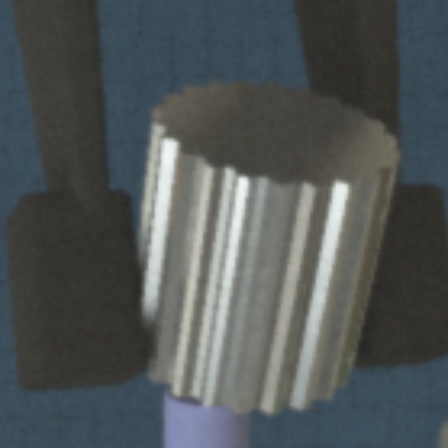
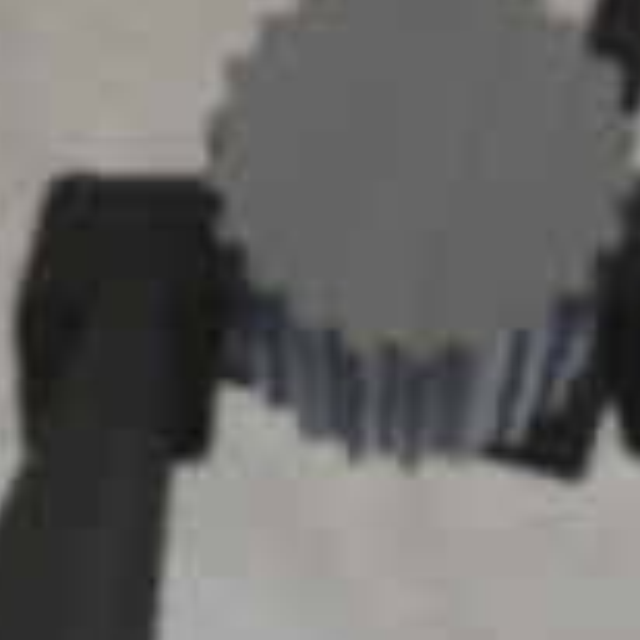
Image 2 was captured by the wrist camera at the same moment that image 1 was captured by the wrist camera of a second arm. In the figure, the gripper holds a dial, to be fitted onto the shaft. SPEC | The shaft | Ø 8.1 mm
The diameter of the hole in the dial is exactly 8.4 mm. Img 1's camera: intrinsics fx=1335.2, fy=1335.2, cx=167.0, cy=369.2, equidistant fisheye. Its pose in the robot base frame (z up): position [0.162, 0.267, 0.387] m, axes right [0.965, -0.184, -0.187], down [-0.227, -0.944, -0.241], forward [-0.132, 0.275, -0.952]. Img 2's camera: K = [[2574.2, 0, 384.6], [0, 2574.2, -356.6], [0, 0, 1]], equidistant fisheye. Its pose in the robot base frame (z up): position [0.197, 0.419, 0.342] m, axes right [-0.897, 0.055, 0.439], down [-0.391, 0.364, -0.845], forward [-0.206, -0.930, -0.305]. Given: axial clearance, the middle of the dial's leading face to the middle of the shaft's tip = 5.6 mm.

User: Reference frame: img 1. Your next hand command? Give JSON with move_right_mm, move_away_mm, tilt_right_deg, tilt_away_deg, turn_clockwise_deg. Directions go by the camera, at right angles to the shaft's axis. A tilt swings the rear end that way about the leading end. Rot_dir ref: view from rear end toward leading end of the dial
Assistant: {"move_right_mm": -3.0, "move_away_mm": 2.9, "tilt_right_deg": -7, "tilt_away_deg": 14, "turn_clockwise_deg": 0}
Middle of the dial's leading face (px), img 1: (240, 346)
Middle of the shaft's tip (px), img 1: (207, 390)
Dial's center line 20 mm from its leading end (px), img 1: (273, 151)
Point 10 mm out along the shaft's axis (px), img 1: (208, 290)
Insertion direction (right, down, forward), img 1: [0.00, 0.94, 0.34]
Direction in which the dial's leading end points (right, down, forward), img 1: [-0.11, 0.82, 0.56]
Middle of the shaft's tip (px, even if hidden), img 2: (437, 357)
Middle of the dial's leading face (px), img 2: (411, 290)
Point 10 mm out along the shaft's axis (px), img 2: (451, 356)
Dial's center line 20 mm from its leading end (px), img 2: (420, 165)
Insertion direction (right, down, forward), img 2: [-0.05, 0.28, 0.96]
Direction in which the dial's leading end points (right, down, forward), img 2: [-0.01, 0.53, 0.85]
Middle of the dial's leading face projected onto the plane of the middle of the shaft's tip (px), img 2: (404, 293)
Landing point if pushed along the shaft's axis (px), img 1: (239, 402)
